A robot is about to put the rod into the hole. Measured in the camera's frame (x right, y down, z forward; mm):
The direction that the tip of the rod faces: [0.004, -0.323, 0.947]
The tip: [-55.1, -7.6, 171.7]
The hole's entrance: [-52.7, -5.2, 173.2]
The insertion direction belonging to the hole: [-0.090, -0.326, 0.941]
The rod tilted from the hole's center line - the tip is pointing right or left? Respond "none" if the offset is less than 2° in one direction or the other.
Right
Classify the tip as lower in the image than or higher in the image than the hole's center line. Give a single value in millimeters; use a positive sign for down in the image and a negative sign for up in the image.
-2.8
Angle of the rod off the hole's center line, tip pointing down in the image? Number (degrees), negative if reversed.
0
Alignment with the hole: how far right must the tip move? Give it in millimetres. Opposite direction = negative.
2.4
